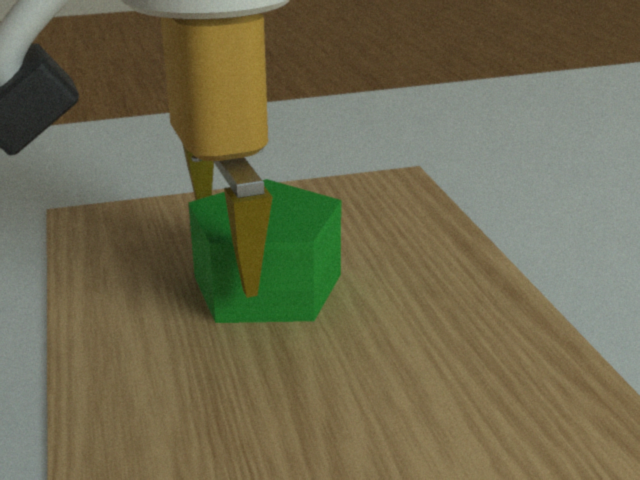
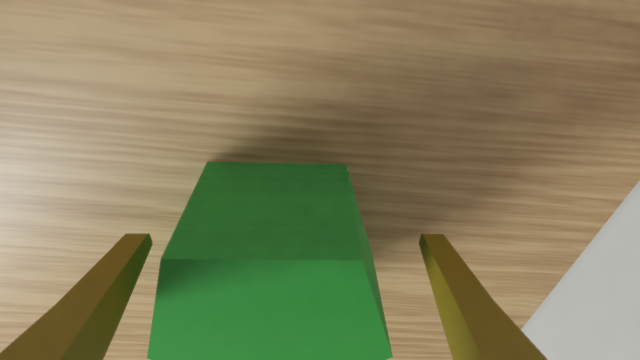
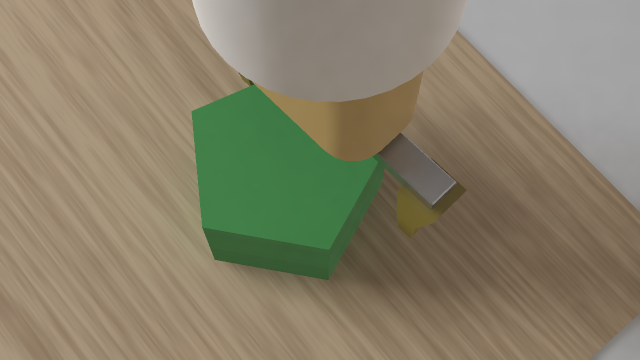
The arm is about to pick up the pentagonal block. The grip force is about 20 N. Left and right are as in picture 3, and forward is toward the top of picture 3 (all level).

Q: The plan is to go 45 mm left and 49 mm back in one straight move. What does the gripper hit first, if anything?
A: The pentagonal block
